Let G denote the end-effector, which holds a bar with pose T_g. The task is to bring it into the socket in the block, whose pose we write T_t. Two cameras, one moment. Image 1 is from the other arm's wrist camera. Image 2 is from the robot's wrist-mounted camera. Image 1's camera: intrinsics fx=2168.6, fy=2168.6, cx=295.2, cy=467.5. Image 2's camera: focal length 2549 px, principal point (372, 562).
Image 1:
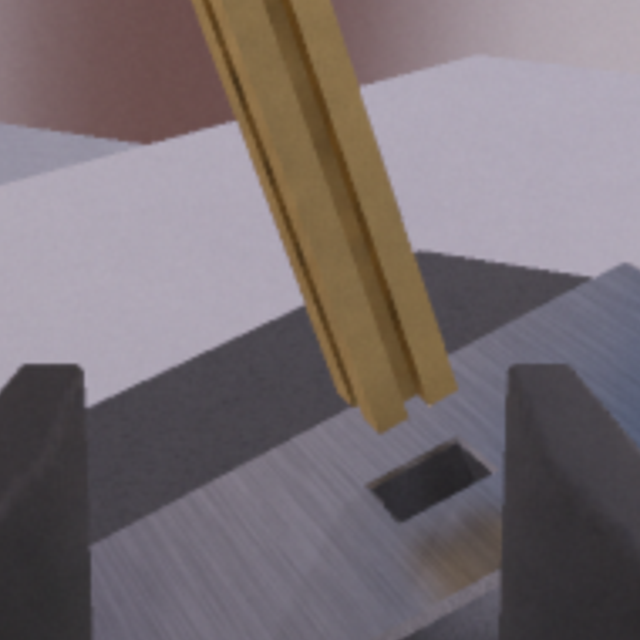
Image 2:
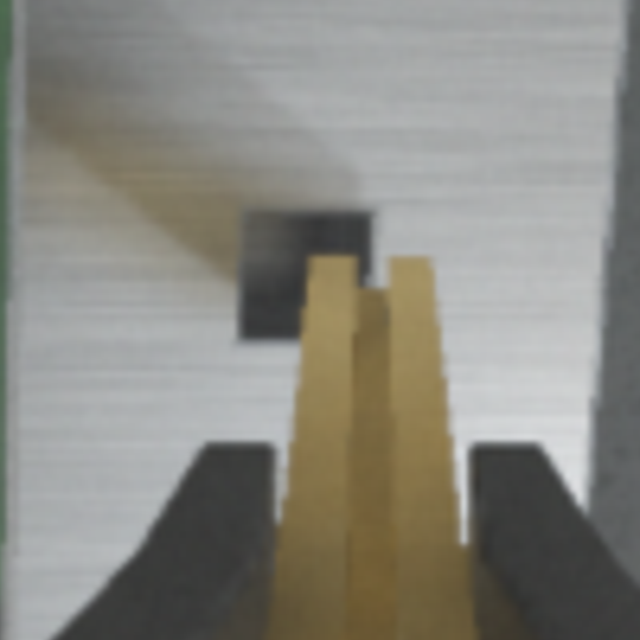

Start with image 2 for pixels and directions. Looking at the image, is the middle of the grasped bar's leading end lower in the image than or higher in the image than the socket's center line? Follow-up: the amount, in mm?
Lower, 1.5 mm
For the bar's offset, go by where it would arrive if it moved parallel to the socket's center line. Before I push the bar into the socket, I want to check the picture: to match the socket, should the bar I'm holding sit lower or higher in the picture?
higher
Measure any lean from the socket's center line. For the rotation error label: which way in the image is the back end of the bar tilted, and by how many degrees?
Left, 13°
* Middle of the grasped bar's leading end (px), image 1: (397, 391)
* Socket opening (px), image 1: (429, 478)
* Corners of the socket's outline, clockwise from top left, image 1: (368, 485), (456, 438), (493, 470), (402, 520)
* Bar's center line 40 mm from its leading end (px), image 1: (288, 79)
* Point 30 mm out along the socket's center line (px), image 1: (325, 239)
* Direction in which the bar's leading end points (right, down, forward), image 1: [0.30, 0.74, 0.60]
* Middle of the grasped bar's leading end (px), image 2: (372, 315)
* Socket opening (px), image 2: (307, 278)
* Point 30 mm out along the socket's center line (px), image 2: (386, 353)
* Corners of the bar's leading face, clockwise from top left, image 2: (311, 256), (432, 255), (432, 372), (313, 374)
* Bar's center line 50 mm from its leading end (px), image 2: (372, 479)
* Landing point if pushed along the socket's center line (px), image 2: (349, 294)
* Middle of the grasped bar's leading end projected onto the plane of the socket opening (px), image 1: (428, 461)
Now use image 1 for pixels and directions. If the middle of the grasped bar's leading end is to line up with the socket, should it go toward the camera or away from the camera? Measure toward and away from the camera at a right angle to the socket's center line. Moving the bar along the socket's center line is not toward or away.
Toward
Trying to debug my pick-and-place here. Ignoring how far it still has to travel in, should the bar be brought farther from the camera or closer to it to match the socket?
Closer
